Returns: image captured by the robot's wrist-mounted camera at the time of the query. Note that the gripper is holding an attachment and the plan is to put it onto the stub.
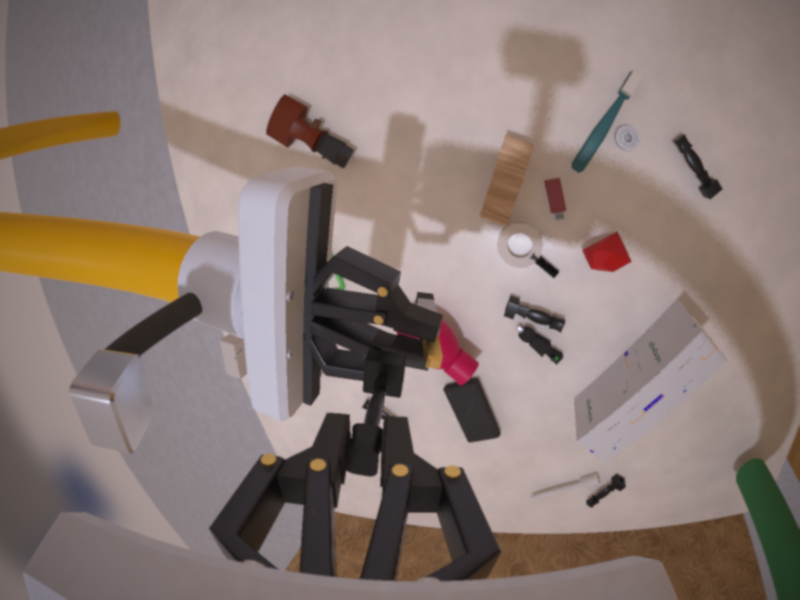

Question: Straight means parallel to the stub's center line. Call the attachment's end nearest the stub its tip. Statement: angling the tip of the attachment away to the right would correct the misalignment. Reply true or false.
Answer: false

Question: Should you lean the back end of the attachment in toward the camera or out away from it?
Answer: away

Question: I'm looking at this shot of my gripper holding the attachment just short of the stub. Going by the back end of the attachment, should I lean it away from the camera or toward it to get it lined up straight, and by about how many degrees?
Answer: Away from the camera, 6°

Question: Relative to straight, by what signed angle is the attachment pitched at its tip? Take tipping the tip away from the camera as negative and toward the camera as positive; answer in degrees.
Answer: -6°

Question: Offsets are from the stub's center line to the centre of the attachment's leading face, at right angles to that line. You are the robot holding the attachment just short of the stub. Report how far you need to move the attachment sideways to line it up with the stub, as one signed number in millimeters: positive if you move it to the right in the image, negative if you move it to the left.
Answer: +21.8 mm

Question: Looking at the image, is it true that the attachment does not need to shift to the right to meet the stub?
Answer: No

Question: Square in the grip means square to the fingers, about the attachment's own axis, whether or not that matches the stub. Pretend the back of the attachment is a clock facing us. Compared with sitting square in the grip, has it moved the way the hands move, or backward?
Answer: It has moved the way the hands move, 3°.

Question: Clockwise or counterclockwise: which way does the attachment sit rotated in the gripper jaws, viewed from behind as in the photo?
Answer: Clockwise

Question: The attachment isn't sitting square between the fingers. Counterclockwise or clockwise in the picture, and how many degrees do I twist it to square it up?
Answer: Counterclockwise, 3°

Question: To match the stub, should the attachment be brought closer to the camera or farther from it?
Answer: Farther

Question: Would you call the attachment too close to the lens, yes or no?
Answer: Yes
